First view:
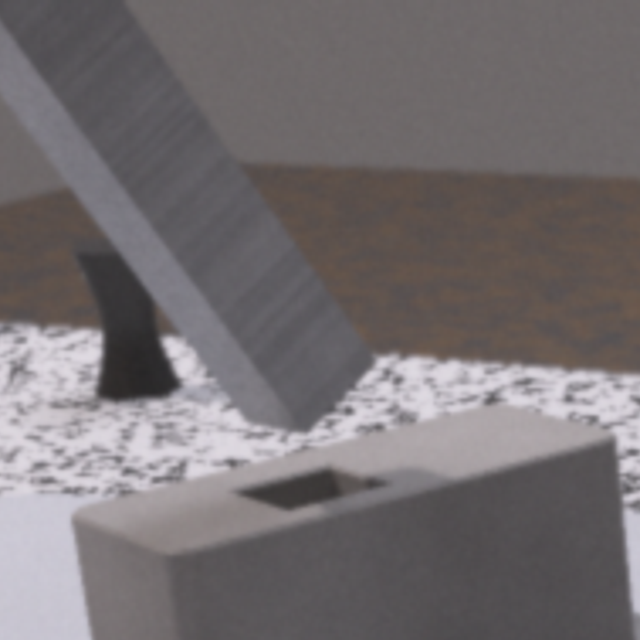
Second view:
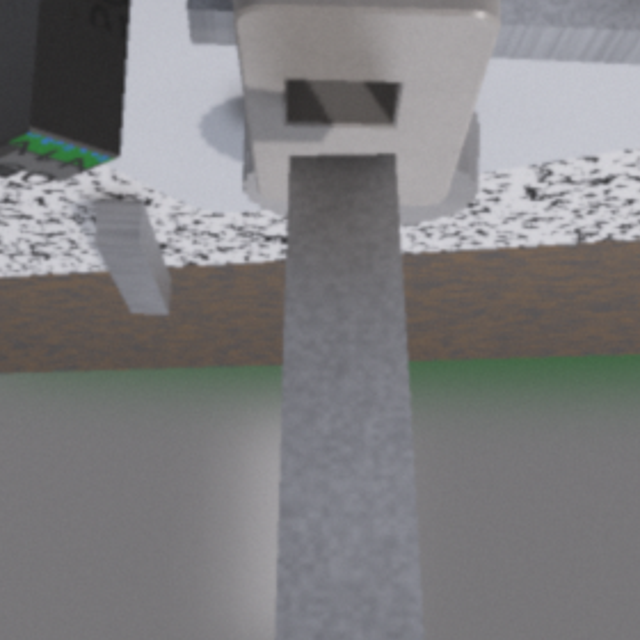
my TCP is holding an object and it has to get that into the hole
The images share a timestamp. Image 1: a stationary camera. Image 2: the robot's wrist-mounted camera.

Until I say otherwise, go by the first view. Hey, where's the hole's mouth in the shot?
(310,487)
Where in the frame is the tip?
(313,394)
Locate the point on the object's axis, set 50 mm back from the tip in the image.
(88,85)
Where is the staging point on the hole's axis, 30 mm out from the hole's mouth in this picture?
(279,260)
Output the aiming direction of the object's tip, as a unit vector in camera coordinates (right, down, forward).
[0.47, 0.66, 0.59]
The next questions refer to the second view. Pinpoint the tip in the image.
(342,192)
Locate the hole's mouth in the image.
(340,105)
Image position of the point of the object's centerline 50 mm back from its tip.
(347,489)
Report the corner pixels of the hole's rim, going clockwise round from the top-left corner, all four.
(283,80), (400,83), (393,128), (286,124)
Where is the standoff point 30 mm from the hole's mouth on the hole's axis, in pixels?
(334,315)
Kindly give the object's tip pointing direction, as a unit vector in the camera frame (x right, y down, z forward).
[0.01, -0.76, 0.65]
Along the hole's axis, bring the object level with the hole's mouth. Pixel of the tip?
(345,113)
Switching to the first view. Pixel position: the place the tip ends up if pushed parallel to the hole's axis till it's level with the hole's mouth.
(325,481)
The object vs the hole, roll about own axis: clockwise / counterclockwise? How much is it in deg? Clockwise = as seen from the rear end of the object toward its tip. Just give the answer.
counterclockwise, 2.1°
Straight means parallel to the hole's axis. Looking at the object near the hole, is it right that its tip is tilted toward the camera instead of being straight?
No
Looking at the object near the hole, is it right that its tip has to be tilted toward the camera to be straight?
Yes
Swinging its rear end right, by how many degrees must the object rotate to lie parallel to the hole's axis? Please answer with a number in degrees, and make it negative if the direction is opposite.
26.4
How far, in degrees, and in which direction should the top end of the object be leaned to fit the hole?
26.4° to the right
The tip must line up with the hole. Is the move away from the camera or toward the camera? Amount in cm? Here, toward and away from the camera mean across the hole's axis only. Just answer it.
toward, 0.2 cm
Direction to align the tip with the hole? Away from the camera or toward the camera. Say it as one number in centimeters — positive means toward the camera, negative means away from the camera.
0.2
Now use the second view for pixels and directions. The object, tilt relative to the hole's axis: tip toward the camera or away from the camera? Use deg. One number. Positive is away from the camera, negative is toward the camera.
29.7
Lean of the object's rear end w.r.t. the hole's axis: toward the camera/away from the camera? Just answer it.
toward
